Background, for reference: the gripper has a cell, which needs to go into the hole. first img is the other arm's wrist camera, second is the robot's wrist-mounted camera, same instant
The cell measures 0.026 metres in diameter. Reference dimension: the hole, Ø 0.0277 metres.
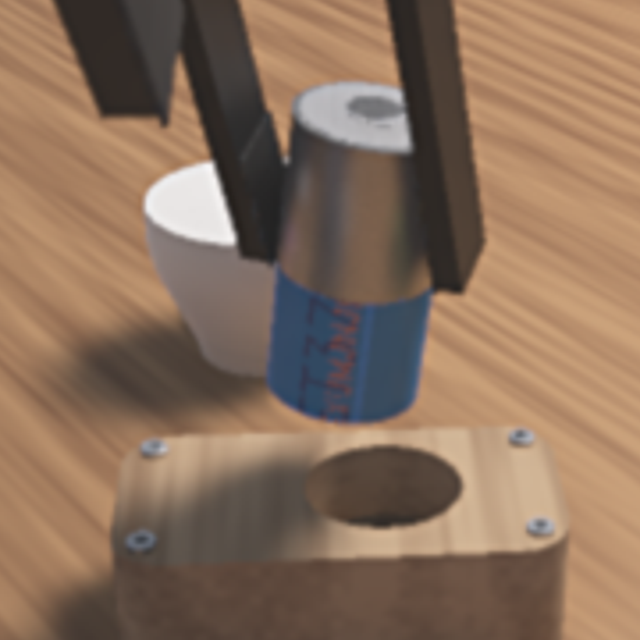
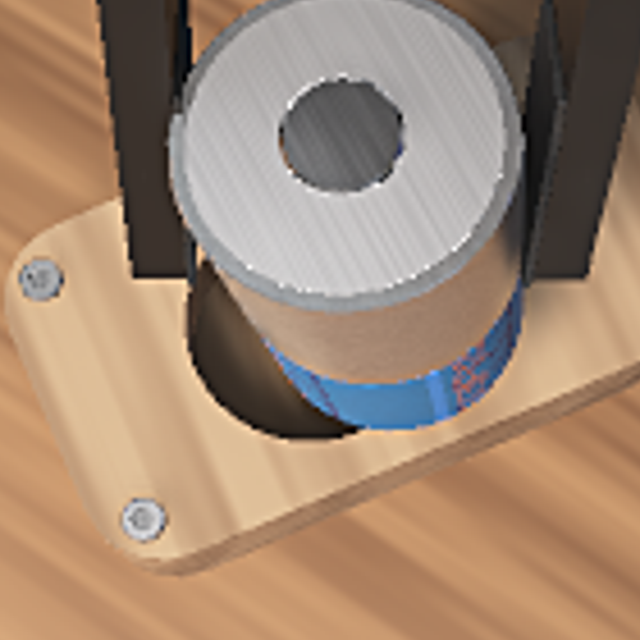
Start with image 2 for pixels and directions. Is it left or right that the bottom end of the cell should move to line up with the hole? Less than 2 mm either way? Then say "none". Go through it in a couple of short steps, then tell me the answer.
Leading end at [394, 305], hole at [309, 319]
Gap along the axis ≈ 17.1 mm
Pushed straight in, it lands at [384, 342]
Its miss has a component of 75.7 px right
Scale that way ≈ 9.03 px/mm
Offset = 75.7 / 9.03 = 8.4 mm
So: Left

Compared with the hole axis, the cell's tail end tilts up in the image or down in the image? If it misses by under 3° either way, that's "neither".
neither

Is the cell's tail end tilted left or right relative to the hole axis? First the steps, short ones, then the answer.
Leading end at [394, 305]
50 mm back along its center line: [342, 139]
If it were straight, that would be at [437, 140]
The difference has a component of 94.1 px left
At about 13.83 px/mm, that's 94.1 / 13.83 = 6.8 mm
Its tail end leans asin(6.8 / 50) = 8° that way, so its leading end points right
So: Left

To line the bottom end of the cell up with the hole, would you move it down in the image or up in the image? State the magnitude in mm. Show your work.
Leading end at [394, 305], hole at [309, 319]
Gap along the axis ≈ 17.1 mm
Pushed straight in, it lands at [384, 342]
Its miss has a component of 22.3 px down in the image
Scale that way ≈ 8.76 px/mm
Offset = 22.3 / 8.76 = 2.5 mm
So: Up, 2.5 mm
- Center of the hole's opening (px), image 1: [384, 485]
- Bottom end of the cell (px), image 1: [342, 384]
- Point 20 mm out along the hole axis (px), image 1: [382, 384]
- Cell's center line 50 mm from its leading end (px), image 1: [375, 114]
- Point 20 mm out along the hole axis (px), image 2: [311, 273]
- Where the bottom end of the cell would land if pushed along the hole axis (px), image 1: [344, 469]

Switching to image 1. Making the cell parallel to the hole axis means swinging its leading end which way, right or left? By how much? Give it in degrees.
Right, 7°

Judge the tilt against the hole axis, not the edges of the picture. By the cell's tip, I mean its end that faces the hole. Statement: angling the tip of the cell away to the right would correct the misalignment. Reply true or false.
true
